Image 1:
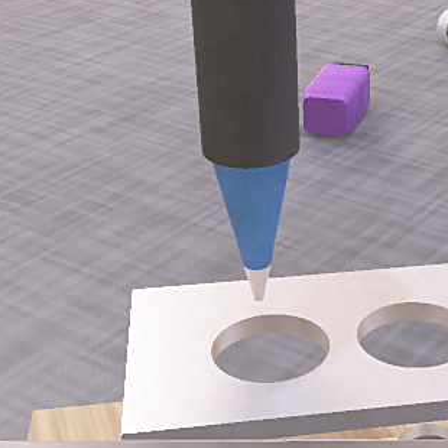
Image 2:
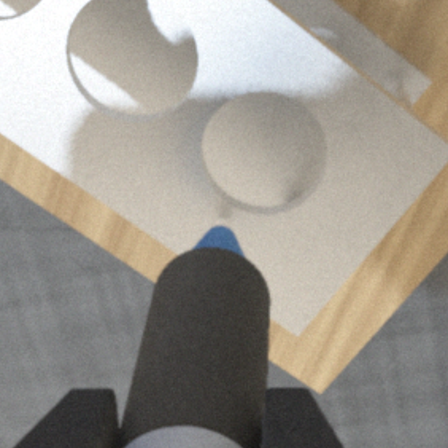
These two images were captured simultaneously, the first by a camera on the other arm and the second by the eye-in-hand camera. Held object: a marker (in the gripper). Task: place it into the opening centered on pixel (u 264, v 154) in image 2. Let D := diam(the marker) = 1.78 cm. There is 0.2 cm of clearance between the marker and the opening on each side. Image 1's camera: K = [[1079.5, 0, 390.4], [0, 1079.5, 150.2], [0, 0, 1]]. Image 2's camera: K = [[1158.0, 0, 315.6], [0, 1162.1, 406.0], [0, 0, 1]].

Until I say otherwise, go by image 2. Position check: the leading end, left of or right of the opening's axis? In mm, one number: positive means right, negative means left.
-5.6

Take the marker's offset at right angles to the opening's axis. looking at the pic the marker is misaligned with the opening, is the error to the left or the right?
to the left

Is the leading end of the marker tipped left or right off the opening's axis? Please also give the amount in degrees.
0°

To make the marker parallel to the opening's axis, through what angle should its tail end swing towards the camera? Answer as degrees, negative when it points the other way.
-1

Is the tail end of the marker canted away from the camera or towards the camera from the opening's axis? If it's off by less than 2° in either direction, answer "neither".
neither

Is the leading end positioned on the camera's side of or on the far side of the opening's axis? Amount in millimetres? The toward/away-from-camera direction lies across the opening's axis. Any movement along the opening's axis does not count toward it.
Far side, 12.5 mm

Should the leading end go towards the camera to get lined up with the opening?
Yes

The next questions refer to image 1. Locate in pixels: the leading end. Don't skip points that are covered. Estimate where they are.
(259, 298)

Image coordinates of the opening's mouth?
(270, 346)

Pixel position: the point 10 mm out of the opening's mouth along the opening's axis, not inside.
(268, 300)

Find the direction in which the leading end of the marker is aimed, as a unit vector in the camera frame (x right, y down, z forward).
[-0.01, 0.91, 0.42]

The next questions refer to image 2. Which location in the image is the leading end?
(222, 222)

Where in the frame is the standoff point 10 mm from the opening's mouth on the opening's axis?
(262, 174)

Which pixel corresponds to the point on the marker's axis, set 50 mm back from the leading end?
(204, 355)

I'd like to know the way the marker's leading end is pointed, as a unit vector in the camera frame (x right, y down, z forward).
[-0.02, -0.50, 0.86]

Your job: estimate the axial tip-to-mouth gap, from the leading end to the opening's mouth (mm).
1.9 mm

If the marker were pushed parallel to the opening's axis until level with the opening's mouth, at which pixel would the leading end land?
(223, 218)

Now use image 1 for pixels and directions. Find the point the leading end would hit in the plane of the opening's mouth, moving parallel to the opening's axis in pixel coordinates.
(259, 307)

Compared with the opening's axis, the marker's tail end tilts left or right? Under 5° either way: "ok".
ok
